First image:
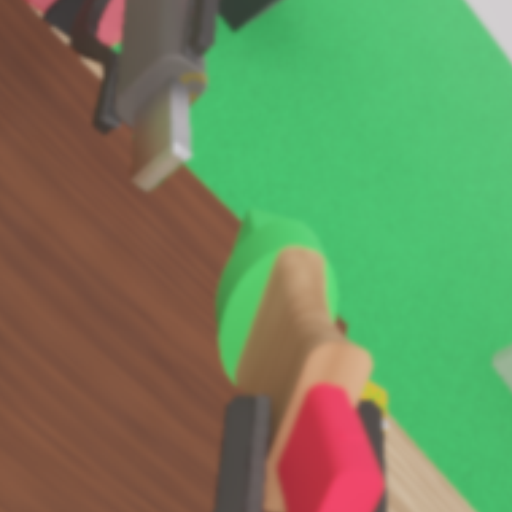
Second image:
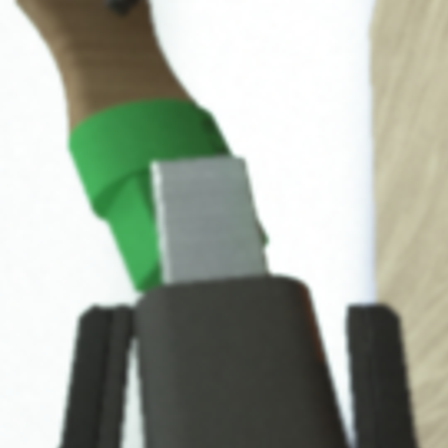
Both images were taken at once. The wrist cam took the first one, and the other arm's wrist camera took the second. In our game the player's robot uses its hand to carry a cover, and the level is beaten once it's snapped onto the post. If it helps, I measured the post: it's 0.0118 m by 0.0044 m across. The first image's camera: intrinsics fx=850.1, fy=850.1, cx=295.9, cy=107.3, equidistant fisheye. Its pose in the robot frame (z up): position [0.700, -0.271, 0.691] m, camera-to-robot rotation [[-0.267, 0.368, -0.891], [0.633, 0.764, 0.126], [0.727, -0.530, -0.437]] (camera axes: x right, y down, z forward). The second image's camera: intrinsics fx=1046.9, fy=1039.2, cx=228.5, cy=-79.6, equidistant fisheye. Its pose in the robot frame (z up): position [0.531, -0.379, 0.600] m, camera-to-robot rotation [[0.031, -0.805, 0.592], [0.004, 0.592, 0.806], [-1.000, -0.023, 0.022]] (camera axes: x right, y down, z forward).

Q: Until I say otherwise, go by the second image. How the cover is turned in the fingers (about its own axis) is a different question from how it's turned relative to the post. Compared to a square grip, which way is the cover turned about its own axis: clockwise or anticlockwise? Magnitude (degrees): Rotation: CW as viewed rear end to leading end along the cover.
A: 18.1 degrees clockwise
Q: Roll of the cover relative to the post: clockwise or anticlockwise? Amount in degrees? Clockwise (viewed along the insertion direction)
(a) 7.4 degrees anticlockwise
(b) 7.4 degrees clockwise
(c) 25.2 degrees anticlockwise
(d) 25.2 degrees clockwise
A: c
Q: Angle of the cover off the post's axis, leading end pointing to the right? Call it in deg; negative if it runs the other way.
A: 14.4
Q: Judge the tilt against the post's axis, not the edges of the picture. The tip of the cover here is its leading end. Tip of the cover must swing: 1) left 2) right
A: 1
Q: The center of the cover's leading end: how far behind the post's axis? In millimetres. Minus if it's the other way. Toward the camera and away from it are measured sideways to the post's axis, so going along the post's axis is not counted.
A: 24.7
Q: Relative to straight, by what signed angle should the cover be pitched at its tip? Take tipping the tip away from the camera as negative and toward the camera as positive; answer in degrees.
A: +16.3°
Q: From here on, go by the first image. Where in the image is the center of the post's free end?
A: (160, 172)
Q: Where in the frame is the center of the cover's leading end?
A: (260, 261)
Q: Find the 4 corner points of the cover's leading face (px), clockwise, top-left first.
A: (247, 206), (306, 222), (273, 312), (216, 298)
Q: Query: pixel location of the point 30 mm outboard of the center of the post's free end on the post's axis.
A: (162, 300)
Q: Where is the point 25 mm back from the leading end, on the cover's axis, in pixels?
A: (278, 322)
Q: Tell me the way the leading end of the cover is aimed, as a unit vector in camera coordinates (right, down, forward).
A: [-0.15, -0.21, 0.97]
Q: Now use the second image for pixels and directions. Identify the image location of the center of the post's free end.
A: (199, 165)
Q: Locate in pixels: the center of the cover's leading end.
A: (204, 268)
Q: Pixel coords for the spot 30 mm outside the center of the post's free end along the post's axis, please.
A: (177, 27)
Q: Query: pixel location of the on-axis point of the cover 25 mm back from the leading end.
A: (144, 134)
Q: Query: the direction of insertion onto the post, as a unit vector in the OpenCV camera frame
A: [0.13, 0.49, -0.86]
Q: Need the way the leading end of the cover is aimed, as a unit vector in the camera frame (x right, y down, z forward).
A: [0.39, 0.65, -0.65]
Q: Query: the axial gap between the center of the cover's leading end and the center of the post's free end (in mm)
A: 4.6
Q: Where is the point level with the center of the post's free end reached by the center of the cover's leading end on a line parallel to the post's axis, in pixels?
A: (208, 292)
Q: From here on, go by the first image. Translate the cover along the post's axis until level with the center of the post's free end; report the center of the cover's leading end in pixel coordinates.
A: (258, 243)
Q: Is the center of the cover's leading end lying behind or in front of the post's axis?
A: Behind
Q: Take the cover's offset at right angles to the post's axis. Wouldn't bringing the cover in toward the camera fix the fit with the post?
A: Yes
